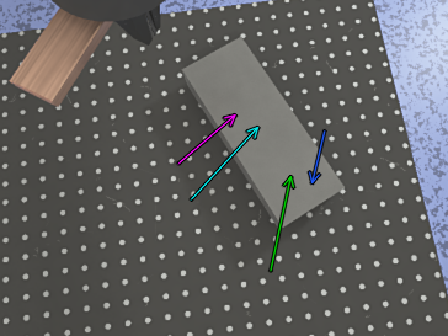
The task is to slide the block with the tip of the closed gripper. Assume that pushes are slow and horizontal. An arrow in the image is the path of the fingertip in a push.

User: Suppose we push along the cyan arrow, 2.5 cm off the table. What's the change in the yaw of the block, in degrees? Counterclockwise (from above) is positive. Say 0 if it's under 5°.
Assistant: 0
